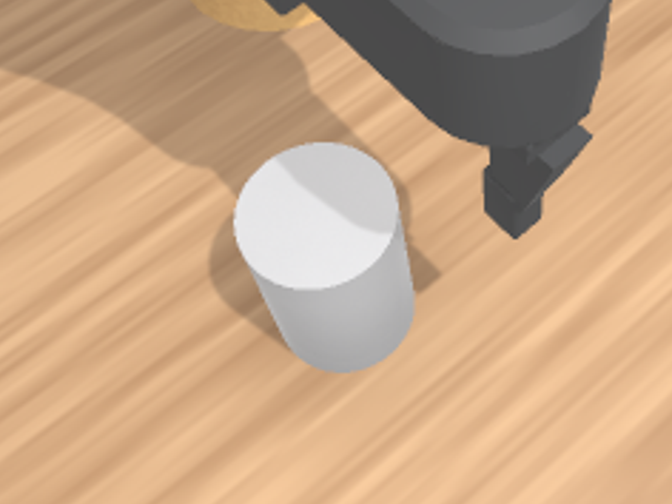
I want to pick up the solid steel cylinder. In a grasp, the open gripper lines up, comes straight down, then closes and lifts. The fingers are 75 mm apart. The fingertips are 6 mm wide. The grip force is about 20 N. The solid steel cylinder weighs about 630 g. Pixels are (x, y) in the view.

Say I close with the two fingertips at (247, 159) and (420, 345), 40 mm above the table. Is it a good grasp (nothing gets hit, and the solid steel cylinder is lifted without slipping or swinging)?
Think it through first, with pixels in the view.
Way in: clear.
The fingers overlap it by 22 mm from their tips.
Width at the pads: 40 mm
Once gripped, the pads press on it head-on.
Weight: about 630 g
Center of mass: (332, 263), 1 mm horizontally from the middle of where it's gripped
The pads can hold that.
Answer: Yes.
